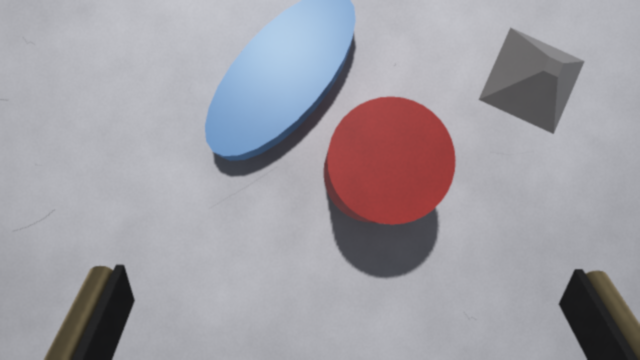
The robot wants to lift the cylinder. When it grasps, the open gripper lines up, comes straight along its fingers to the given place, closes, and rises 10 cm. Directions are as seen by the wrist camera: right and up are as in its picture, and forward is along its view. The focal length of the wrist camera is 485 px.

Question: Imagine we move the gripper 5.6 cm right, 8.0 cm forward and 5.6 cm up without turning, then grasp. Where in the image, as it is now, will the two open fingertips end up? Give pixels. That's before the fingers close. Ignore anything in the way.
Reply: [345, 102] and [602, 106]

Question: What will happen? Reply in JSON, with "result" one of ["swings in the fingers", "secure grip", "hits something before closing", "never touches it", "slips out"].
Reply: {"result": "hits something before closing"}
